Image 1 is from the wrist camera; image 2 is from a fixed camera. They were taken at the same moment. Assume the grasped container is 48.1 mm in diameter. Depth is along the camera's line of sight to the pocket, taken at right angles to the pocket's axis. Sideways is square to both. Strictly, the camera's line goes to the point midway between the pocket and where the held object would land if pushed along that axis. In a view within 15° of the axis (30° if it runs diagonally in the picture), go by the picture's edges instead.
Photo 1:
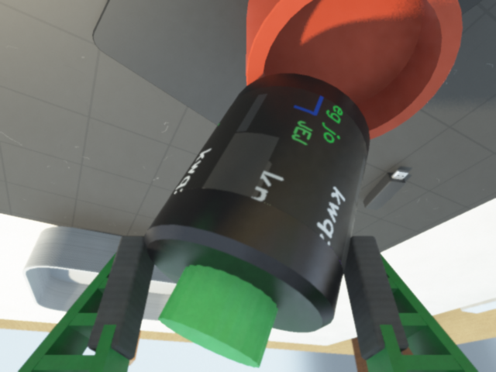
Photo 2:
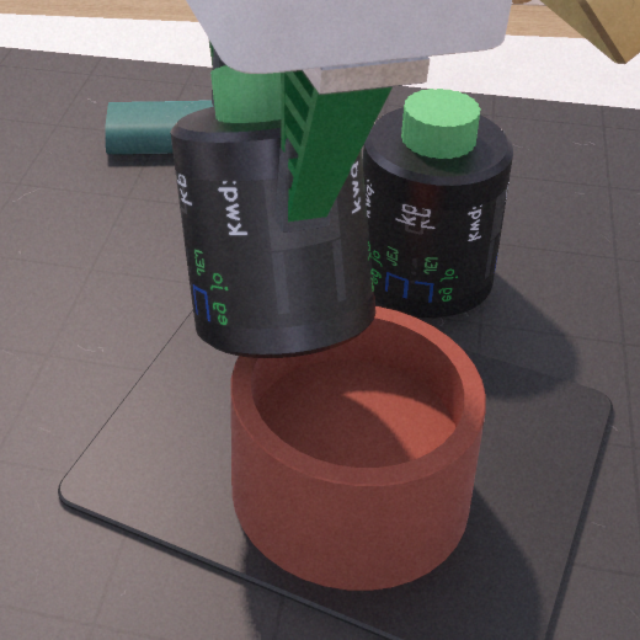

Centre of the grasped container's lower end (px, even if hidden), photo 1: [296, 134]
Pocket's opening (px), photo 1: [346, 77]
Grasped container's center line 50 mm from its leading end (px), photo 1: [242, 261]
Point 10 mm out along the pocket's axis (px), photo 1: [353, 96]
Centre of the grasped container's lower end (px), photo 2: [285, 325]
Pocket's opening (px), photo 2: [356, 385]
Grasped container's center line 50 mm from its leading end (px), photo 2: [266, 143]
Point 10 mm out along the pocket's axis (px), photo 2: [358, 357]
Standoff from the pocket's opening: 11.4 mm
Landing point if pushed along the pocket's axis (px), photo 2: [285, 356]
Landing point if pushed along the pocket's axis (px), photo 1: [293, 112]
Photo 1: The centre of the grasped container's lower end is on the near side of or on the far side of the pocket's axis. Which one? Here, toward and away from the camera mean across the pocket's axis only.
Far side
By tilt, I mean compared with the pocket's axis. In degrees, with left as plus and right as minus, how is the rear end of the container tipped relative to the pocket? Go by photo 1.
+20°
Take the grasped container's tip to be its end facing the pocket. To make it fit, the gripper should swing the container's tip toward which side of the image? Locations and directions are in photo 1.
Left
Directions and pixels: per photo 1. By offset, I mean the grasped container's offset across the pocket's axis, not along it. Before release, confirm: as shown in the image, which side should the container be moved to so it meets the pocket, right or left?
Right
